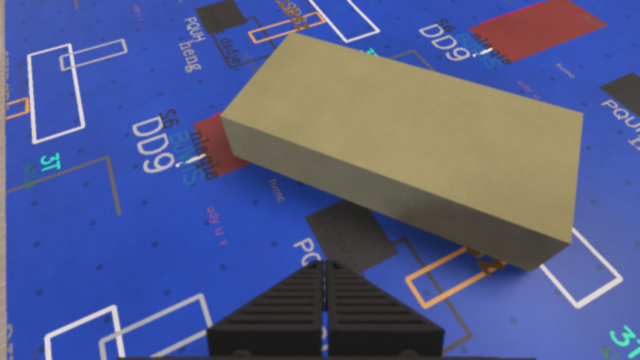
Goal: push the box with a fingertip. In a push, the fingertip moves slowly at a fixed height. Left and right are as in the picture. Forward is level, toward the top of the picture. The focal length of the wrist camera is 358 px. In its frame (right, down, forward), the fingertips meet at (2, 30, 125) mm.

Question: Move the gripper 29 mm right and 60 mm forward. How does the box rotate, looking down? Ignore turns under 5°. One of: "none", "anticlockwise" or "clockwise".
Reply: none

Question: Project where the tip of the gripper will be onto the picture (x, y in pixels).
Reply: (389, 134)

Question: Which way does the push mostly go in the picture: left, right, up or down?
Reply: up

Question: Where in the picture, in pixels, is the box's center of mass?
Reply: (395, 136)

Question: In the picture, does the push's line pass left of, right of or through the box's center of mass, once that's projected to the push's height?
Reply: Through it

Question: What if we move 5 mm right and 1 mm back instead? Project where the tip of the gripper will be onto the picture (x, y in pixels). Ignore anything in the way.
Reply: (340, 268)
